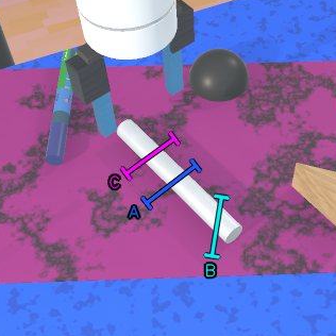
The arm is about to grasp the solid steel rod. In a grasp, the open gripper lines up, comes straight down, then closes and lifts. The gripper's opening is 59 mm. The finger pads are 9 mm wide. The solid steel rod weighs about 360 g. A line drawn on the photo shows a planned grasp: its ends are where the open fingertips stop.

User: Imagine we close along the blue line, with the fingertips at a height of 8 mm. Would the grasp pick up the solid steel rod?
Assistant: Yes
